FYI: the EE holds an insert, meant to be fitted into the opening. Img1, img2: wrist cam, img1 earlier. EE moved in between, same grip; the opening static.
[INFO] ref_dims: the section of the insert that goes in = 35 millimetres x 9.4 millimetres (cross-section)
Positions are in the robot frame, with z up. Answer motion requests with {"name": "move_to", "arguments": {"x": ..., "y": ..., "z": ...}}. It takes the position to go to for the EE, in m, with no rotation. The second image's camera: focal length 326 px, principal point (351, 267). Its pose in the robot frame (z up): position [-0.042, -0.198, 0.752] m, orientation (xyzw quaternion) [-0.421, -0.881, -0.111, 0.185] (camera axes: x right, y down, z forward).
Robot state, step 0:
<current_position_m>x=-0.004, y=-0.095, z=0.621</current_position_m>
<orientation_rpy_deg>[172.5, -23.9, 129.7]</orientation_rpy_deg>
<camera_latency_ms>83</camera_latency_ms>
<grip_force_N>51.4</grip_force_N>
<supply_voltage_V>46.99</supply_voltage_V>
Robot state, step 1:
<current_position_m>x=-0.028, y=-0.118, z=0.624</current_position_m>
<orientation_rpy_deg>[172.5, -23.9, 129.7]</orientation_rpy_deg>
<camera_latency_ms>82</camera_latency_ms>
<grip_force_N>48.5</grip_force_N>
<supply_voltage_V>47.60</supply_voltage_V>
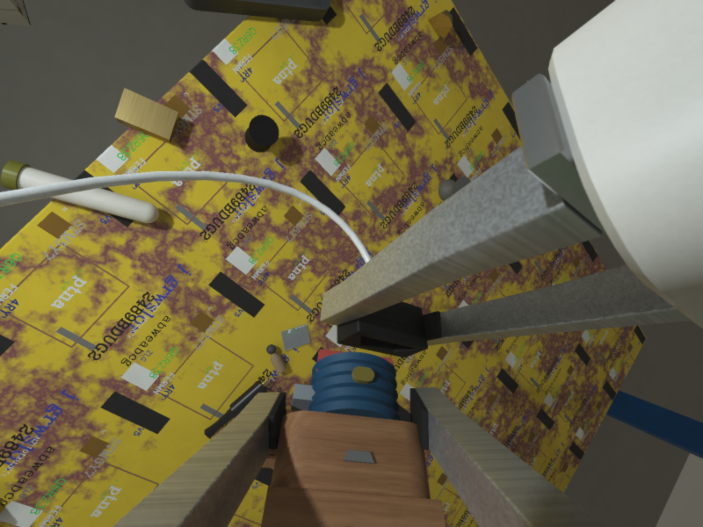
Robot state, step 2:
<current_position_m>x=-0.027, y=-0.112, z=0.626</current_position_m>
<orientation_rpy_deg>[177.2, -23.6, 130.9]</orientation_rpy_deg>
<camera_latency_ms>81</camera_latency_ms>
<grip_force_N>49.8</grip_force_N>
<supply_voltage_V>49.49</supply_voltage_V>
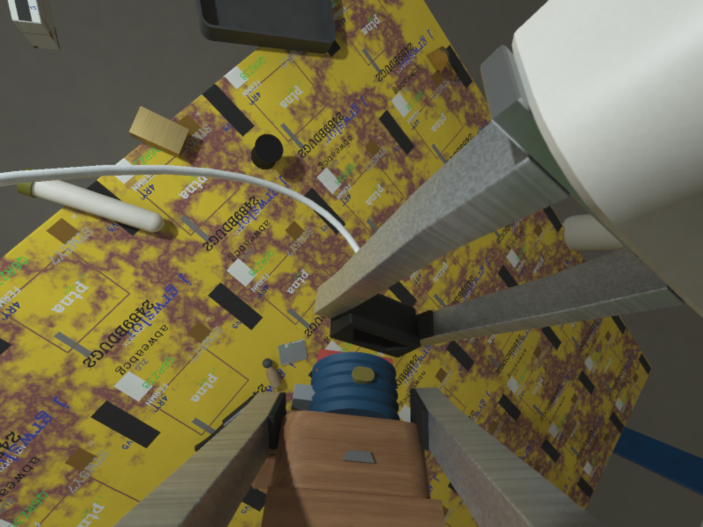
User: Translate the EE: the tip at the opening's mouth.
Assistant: {"name": "move_to", "arguments": {"x": -0.041, "y": -0.101, "z": 0.617}}
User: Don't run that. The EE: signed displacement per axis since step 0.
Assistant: x=-0.023, y=-0.017, z=0.005
